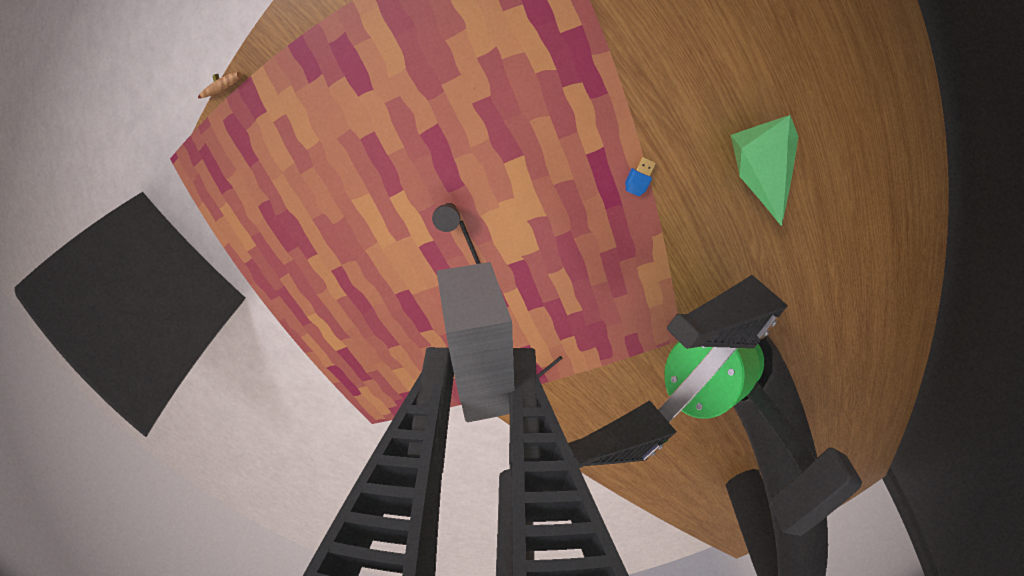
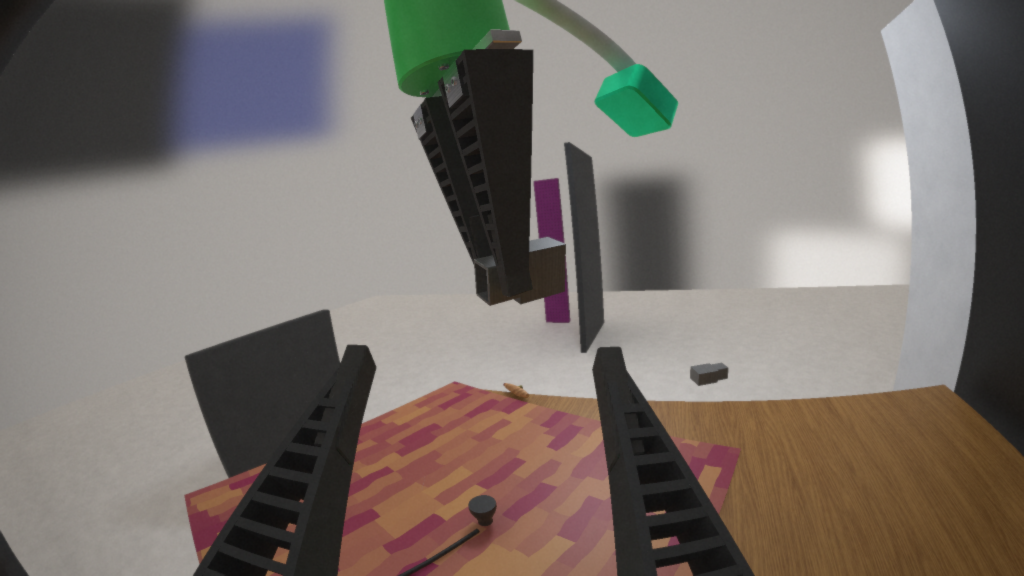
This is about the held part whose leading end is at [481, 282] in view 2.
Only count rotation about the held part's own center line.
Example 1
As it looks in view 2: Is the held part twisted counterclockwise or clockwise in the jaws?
Clockwise

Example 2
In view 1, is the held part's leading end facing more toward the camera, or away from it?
Away

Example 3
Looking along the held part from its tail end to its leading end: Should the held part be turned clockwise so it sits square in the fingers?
Yes
